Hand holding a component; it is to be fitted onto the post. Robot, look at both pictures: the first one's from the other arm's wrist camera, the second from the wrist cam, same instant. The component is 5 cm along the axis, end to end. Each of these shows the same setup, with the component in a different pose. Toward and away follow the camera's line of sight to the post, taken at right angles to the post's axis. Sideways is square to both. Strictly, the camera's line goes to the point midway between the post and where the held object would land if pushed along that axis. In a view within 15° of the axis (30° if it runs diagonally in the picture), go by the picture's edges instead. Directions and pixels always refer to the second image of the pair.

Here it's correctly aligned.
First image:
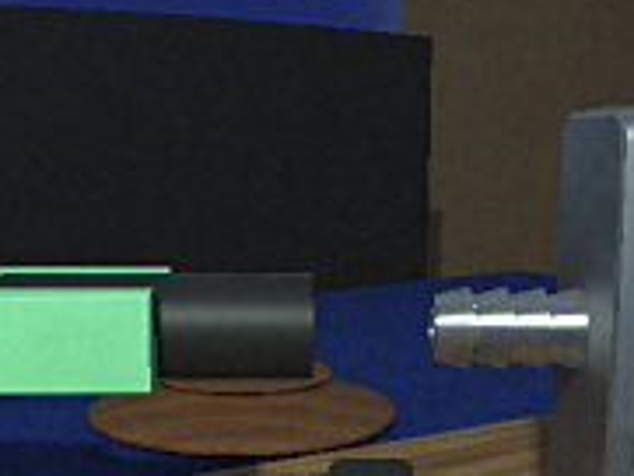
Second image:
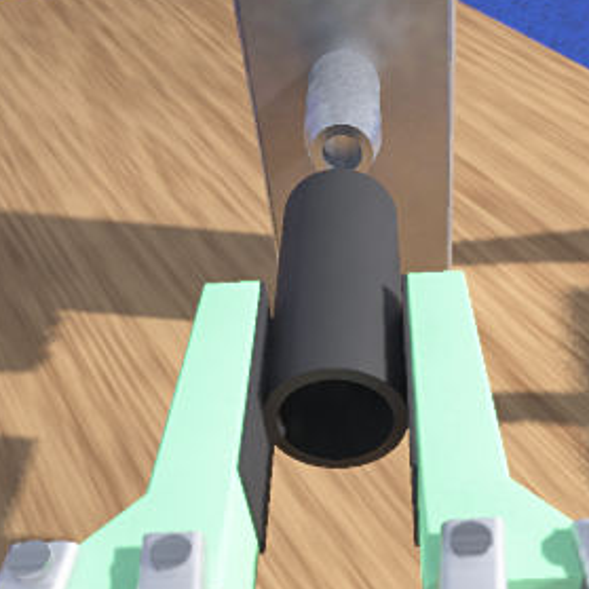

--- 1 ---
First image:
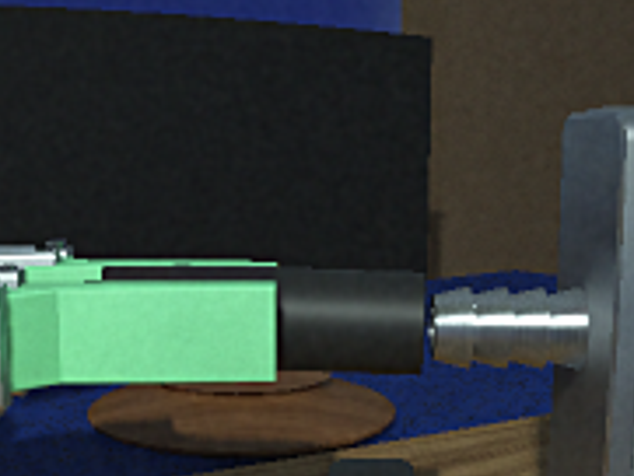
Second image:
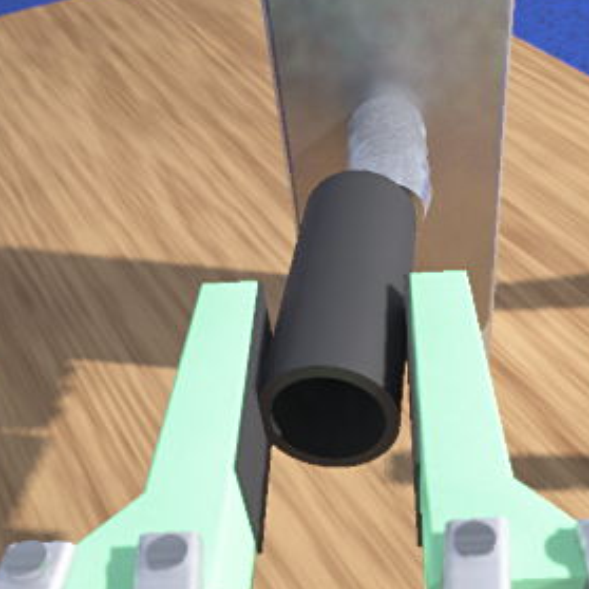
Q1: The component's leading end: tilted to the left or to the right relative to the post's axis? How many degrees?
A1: 5 degrees right
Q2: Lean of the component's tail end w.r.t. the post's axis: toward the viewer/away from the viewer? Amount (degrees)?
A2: 1 degree toward
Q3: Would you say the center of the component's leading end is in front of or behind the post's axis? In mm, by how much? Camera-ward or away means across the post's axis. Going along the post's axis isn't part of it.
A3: 0.4 mm behind

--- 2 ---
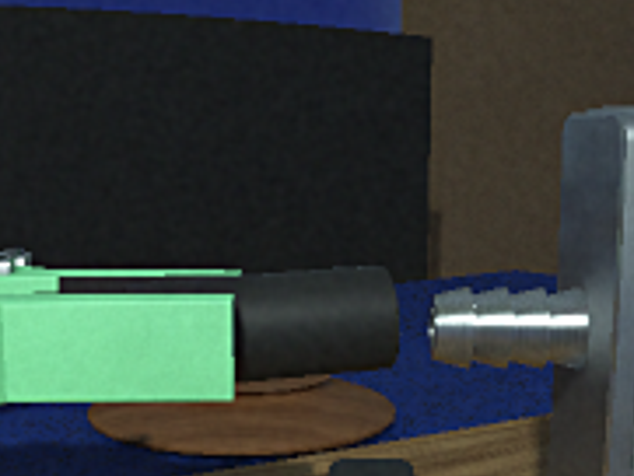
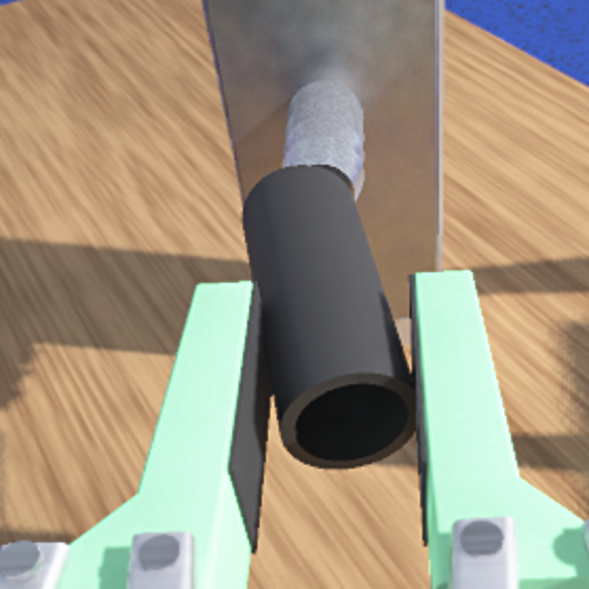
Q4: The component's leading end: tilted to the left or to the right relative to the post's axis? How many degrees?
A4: 11 degrees left
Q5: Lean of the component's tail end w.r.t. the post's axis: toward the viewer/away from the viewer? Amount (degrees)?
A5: 1 degree away
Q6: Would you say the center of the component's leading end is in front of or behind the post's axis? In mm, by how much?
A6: 0.7 mm in front

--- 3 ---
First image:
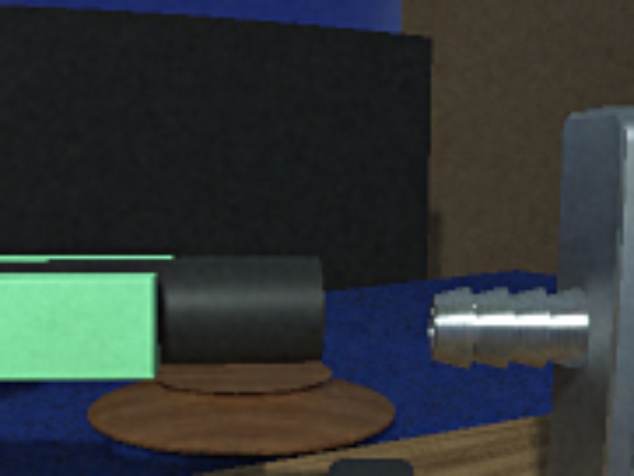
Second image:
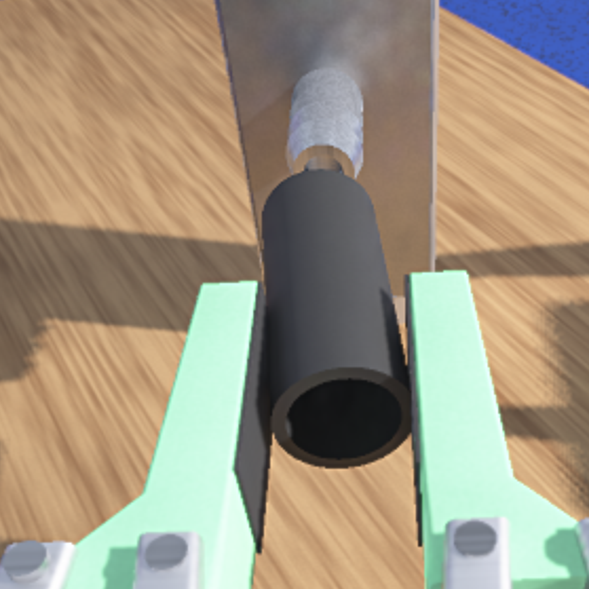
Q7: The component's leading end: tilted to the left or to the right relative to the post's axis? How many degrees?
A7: 6 degrees left
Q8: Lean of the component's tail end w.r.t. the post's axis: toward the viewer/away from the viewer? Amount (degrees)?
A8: 1 degree toward
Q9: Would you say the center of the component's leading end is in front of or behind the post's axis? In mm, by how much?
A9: 3.3 mm in front

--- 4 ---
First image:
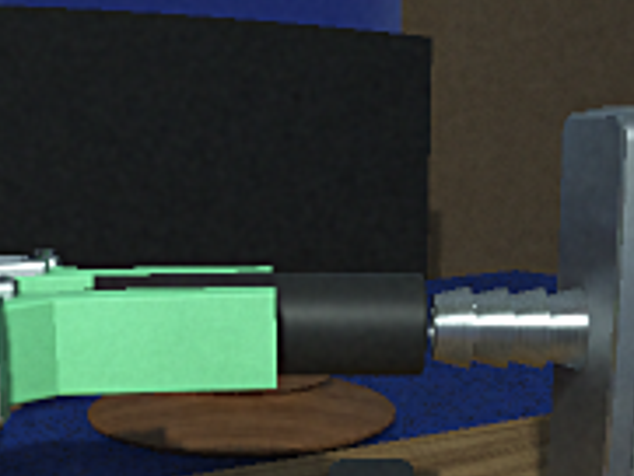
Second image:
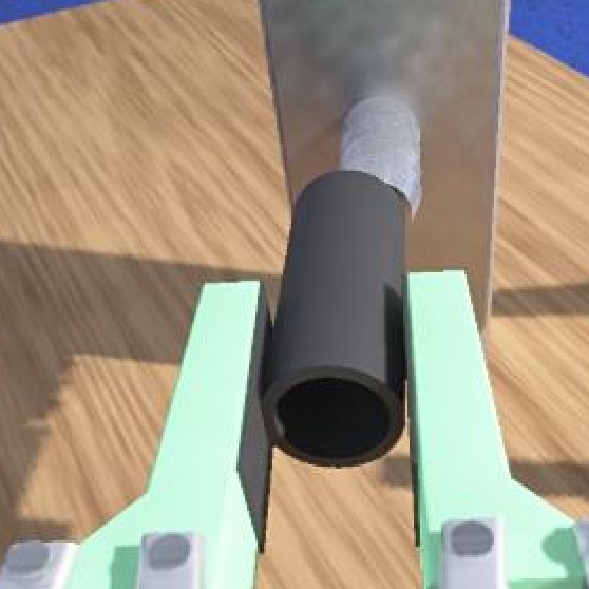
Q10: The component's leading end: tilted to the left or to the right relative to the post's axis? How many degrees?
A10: 0 degrees
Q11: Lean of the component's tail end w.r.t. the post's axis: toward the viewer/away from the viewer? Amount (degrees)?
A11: 0 degrees
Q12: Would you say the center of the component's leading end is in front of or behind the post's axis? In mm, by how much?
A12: 1.0 mm behind

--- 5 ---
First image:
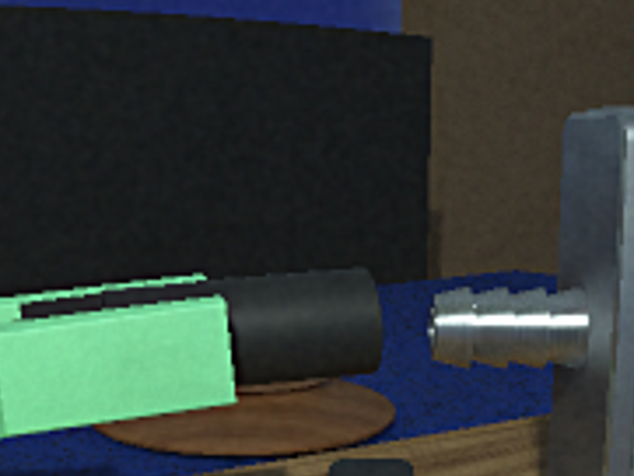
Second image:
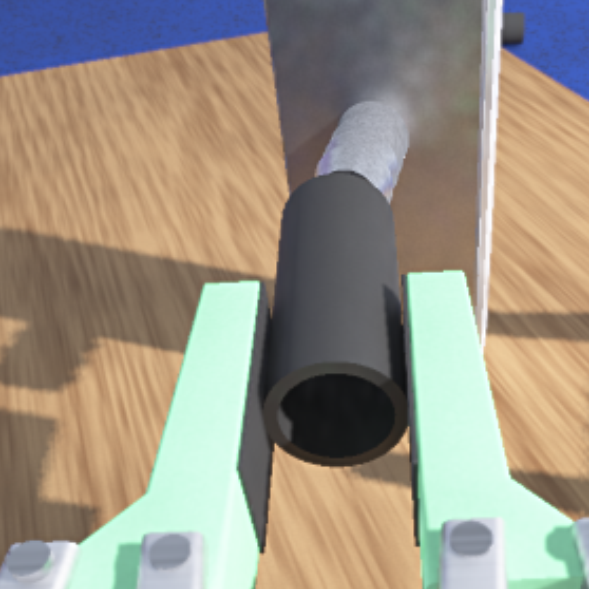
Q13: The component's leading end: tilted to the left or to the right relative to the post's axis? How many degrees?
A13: 11 degrees left
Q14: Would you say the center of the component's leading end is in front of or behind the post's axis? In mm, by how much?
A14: 1.6 mm in front
